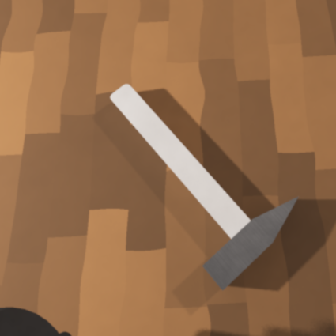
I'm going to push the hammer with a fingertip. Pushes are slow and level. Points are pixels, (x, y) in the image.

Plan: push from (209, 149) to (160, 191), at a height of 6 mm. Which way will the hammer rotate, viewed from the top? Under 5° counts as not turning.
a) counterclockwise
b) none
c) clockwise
a
